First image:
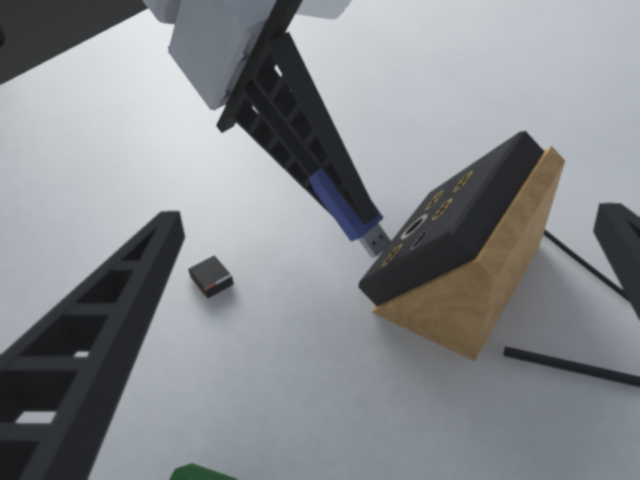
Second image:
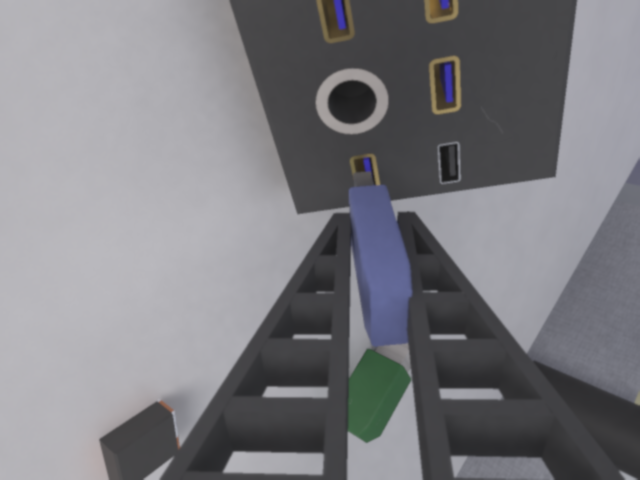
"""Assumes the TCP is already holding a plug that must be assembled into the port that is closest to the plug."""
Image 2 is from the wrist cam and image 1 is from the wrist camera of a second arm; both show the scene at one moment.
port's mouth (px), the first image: x=391, y=255
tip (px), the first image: x=382, y=250
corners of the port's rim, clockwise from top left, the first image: x=395, y=249, x=401, y=245, x=388, y=262, x=382, y=265
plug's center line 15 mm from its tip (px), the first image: x=363, y=224
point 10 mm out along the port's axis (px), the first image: x=377, y=240
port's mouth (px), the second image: x=365, y=176
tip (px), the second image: x=362, y=191
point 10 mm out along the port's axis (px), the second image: x=367, y=199
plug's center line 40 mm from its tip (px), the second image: x=384, y=290
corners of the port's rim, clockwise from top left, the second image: x=353, y=159, x=371, y=156, x=377, y=192, x=360, y=195
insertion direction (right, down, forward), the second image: [0.02, -0.69, 0.72]
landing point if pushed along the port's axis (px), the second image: x=361, y=180
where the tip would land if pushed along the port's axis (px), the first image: x=389, y=257
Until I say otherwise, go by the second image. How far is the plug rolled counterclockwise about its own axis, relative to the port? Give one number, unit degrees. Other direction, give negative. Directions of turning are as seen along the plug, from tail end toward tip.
-8
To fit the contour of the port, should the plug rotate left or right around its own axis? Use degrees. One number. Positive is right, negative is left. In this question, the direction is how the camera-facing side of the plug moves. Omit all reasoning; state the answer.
-8
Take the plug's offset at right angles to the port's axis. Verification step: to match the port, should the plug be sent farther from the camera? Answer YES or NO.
NO
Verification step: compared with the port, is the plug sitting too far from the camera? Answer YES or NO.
YES
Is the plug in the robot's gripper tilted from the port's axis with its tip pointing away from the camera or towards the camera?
away
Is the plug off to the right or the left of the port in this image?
The left
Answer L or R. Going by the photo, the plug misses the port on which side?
L
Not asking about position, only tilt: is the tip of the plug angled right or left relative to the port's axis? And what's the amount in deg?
left, 5 degrees
